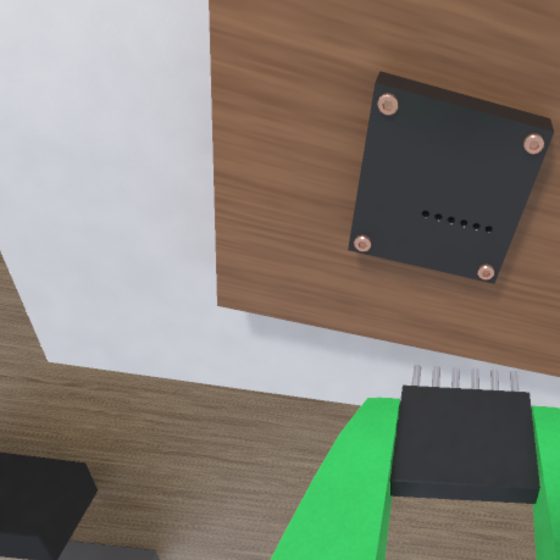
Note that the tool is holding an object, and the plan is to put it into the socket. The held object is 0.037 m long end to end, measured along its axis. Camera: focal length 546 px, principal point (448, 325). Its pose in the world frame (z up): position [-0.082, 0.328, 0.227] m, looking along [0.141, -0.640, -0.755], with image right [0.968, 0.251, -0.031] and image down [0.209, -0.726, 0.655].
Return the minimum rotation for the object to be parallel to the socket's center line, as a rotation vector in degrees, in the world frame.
[1, 0, 0]
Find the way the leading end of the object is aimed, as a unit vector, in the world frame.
[0.01, -0.02, -1.00]
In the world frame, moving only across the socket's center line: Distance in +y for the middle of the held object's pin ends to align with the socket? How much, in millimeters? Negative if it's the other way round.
-6.0
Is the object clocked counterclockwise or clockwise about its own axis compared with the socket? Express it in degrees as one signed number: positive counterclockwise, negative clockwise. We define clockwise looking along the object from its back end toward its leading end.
12
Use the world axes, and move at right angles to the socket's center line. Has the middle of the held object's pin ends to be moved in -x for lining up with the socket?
yes
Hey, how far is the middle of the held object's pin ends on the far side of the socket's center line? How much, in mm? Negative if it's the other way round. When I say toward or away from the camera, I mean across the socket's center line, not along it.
-5.2
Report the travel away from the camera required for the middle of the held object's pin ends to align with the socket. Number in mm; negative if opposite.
5.2
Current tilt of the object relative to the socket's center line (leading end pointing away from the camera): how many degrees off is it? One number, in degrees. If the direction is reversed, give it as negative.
1
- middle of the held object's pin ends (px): (465, 370)
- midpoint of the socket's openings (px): (457, 222)
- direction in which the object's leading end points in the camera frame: [0.03, -0.64, 0.77]
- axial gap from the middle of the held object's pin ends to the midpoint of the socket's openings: 85.3 mm
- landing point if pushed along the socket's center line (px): (467, 210)
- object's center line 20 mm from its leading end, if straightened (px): (464, 430)
